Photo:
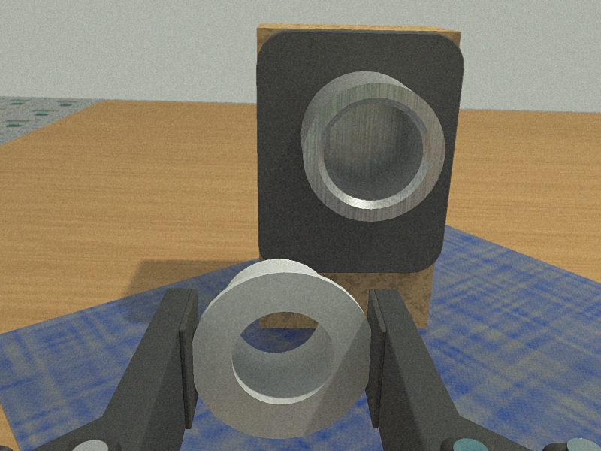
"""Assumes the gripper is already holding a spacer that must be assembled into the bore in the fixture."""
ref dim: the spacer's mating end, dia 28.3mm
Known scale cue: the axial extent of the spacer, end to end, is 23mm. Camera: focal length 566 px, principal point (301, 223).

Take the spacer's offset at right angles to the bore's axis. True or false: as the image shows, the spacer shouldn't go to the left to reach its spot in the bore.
True
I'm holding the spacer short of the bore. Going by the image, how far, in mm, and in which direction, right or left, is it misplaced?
33.8 mm, left
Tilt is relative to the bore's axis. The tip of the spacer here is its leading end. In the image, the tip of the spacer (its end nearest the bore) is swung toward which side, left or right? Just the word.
left
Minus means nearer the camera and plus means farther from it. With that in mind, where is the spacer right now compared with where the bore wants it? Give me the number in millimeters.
+21.8 mm
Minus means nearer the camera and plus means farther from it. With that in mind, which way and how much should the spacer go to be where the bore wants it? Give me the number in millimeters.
-21.8 mm
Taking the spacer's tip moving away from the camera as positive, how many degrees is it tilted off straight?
5.1°
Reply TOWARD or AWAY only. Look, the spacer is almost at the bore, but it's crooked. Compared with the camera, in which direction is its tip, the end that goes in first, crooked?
AWAY
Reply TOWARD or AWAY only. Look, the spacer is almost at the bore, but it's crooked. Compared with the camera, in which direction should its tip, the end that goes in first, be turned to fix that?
TOWARD
